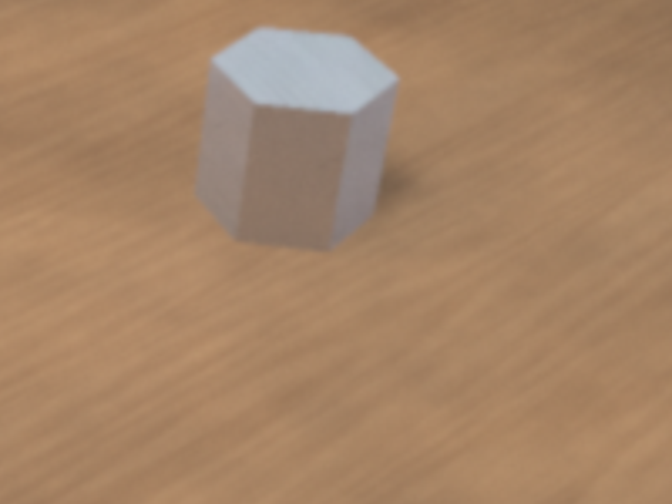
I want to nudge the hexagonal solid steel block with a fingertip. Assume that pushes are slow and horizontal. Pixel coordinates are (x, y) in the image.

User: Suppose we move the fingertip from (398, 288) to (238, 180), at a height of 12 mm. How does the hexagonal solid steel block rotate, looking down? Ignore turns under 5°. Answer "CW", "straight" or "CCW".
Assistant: CW
